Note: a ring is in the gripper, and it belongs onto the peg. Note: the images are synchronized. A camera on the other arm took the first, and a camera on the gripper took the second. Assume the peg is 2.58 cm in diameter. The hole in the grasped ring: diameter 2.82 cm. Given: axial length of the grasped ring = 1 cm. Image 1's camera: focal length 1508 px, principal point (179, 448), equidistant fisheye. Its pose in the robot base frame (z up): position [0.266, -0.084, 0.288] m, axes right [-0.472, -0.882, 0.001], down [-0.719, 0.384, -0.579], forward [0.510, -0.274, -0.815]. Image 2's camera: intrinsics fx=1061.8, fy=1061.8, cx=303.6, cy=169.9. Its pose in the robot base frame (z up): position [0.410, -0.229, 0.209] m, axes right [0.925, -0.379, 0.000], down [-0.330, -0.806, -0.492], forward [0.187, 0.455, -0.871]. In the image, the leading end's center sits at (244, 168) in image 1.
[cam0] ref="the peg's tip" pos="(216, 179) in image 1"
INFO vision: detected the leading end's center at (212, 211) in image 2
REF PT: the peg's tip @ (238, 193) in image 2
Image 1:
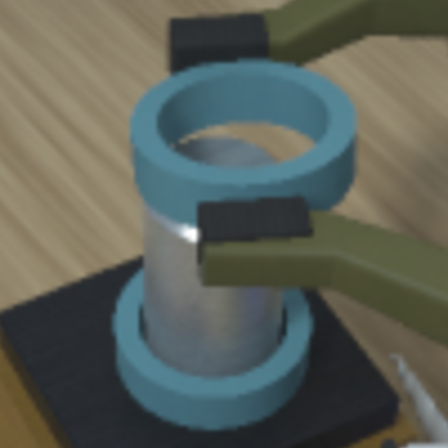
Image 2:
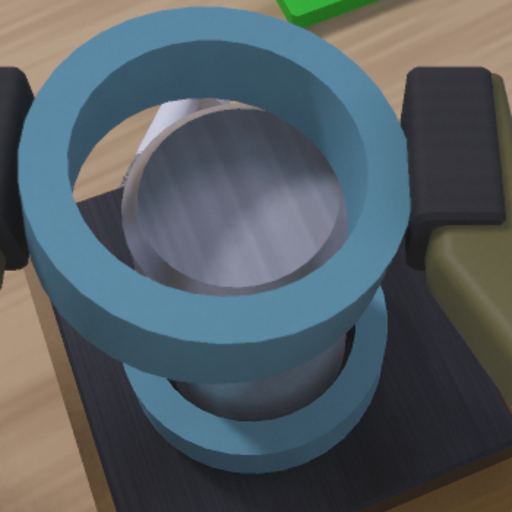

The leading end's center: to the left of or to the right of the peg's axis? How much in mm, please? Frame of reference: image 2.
left, 3.0 mm
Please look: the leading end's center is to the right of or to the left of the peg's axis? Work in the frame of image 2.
left
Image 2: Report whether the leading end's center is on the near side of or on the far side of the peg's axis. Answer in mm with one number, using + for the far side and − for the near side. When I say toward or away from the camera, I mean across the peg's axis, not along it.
-3.9
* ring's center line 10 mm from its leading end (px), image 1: (243, 119)
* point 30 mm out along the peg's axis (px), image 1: (220, 42)
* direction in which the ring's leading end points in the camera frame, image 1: [0.06, 0.70, 0.72]
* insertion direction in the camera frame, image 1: [0.00, 0.58, 0.82]
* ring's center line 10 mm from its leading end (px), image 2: (221, 159)
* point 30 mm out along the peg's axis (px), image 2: (219, 22)
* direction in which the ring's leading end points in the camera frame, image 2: [-0.16, 0.52, 0.84]
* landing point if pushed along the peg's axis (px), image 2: (215, 230)
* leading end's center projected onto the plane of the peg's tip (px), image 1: (244, 187)
